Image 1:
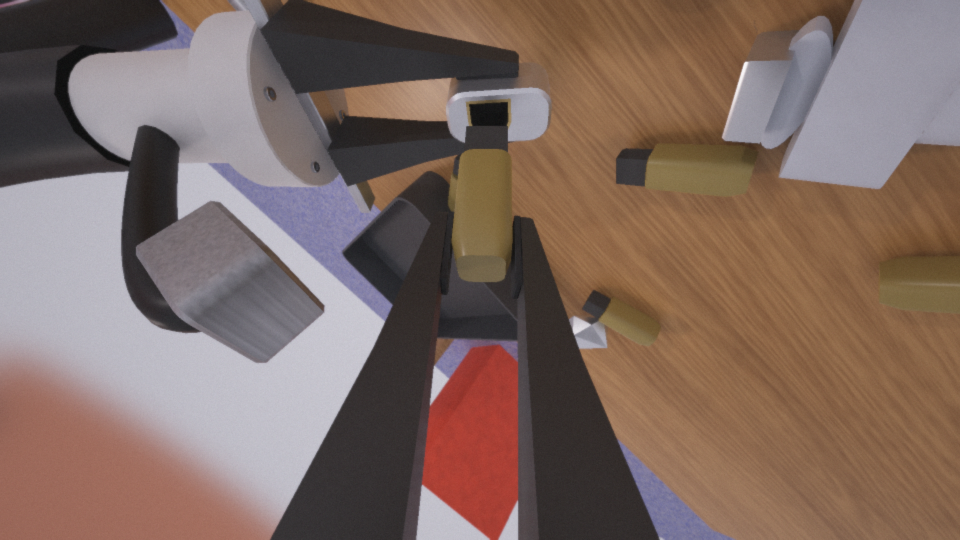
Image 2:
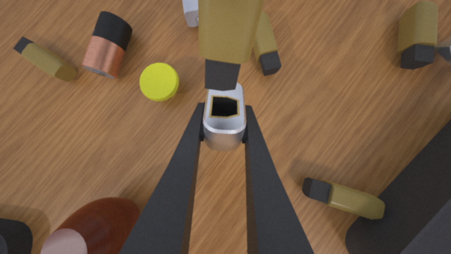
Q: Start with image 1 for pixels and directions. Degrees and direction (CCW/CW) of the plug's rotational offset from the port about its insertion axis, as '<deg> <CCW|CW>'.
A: 3 CW

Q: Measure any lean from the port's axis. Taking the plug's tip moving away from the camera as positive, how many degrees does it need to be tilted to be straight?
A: 3°

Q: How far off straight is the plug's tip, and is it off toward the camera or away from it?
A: 3°, toward the camera

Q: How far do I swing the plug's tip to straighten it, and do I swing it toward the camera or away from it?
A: 3°, away from the camera

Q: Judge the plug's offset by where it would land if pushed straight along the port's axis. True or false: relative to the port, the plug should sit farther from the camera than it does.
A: True

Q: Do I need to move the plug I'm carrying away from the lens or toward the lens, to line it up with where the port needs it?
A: I need to move it away from the lens.
